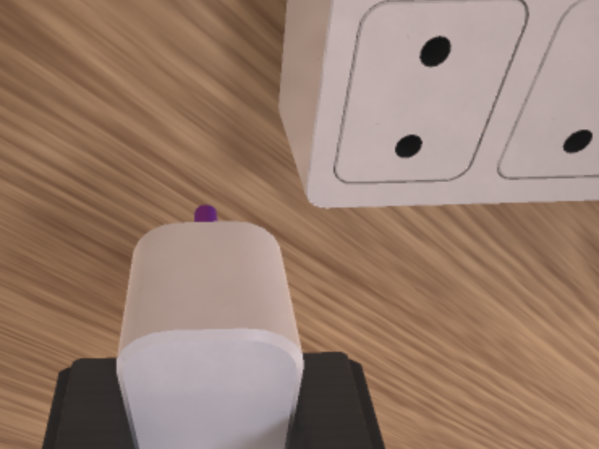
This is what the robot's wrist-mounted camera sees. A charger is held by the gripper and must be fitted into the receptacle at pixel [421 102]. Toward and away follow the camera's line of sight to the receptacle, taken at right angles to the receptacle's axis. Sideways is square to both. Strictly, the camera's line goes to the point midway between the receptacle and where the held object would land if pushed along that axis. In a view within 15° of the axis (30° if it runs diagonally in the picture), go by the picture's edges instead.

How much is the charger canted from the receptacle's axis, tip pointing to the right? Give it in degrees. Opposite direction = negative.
0
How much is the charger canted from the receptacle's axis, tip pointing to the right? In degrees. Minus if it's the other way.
0
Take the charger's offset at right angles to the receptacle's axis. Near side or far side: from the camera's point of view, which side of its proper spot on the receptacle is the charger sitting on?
Far side
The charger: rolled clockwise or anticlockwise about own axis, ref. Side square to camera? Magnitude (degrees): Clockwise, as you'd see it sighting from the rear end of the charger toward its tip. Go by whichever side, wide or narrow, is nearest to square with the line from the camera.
0°
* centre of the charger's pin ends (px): (206, 249)
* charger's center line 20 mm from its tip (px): (208, 324)
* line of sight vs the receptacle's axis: 34°
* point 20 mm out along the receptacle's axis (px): (467, 154)
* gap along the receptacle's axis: 1.27 cm
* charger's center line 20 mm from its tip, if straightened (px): (208, 325)
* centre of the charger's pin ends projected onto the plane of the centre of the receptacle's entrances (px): (205, 212)
